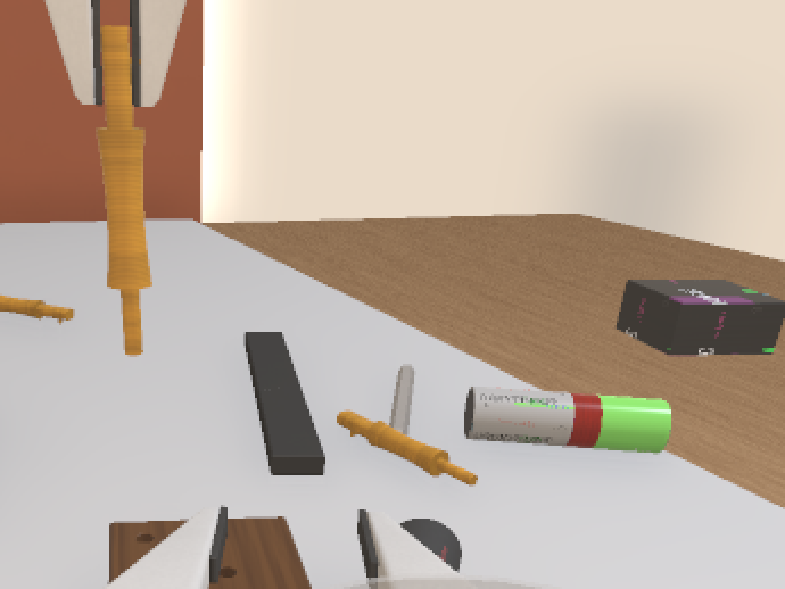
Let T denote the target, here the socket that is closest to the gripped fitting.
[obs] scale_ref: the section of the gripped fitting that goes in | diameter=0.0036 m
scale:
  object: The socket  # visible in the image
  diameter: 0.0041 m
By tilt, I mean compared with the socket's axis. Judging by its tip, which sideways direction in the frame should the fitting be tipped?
Left

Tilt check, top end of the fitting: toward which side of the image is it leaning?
Left

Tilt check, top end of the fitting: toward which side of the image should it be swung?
Right

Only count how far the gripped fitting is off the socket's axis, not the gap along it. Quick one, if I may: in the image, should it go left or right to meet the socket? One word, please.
right
